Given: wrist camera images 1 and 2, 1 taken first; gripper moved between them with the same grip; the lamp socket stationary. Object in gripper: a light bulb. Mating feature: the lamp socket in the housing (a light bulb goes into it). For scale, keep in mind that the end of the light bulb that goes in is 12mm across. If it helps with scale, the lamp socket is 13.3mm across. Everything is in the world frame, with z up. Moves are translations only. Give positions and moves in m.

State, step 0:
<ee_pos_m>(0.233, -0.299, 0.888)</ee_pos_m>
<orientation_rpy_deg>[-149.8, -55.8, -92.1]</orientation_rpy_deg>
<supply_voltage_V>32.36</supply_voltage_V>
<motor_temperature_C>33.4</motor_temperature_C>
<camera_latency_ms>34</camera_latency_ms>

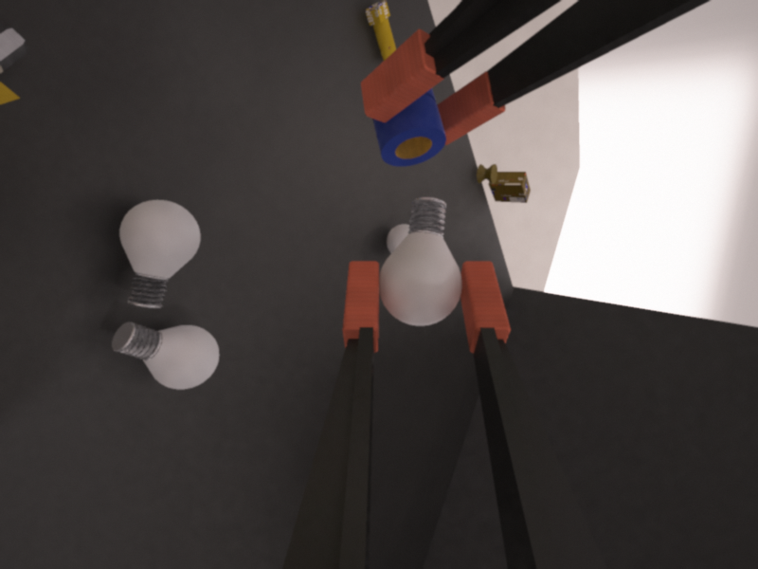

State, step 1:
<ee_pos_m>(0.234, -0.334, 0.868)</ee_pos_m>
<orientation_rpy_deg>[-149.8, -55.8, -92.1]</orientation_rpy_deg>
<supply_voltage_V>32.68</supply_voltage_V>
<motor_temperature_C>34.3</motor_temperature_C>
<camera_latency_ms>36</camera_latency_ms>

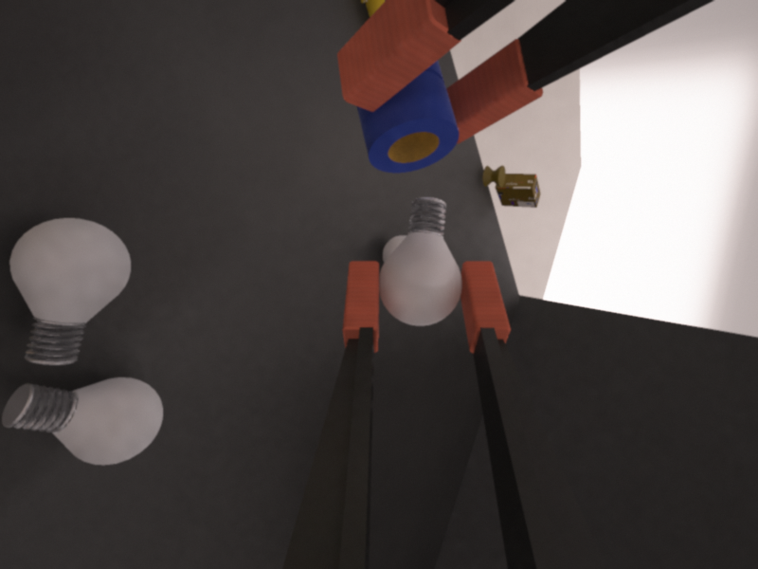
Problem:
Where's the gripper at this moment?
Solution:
(0.234, -0.334, 0.868)
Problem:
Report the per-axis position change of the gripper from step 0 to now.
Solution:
(0.001, -0.035, -0.020)
